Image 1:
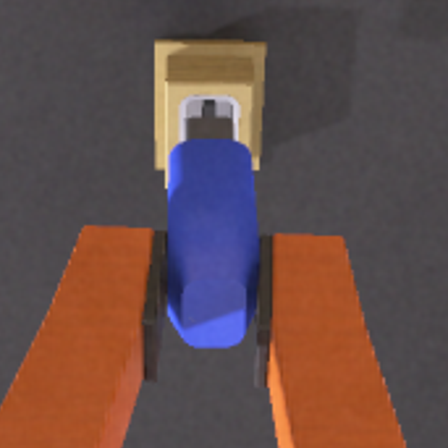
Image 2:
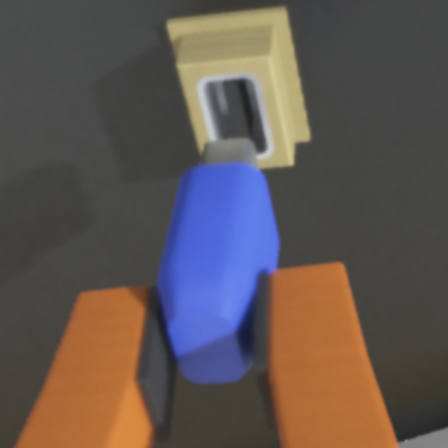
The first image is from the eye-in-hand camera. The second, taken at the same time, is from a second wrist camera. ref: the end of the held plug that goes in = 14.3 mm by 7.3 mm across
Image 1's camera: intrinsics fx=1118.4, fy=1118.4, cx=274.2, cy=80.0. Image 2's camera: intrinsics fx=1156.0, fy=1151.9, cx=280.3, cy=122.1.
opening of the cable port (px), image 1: (208, 138)
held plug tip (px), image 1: (208, 154)
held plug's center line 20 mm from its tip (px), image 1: (211, 244)
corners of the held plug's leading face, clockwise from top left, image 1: (184, 115), (234, 115), (231, 191), (183, 191)
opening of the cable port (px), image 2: (236, 118)
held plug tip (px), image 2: (236, 177)
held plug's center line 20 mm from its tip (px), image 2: (219, 275)
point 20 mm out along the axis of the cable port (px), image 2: (224, 210)
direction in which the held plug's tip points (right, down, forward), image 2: [0.08, -0.60, 0.80]
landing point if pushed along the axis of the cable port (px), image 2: (241, 136)
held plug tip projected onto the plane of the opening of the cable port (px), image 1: (208, 119)
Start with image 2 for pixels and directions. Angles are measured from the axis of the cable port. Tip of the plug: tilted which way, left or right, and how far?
2° to the right
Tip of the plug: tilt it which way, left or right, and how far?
2° to the left
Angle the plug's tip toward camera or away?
toward
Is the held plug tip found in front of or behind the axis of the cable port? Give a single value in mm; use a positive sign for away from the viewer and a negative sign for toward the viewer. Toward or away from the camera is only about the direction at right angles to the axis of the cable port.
3
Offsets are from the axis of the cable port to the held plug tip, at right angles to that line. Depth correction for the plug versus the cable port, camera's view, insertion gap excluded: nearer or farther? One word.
nearer
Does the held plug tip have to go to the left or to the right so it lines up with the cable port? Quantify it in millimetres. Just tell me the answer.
1 mm left
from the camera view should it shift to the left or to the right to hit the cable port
to the left
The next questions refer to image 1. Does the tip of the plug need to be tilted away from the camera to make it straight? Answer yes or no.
yes
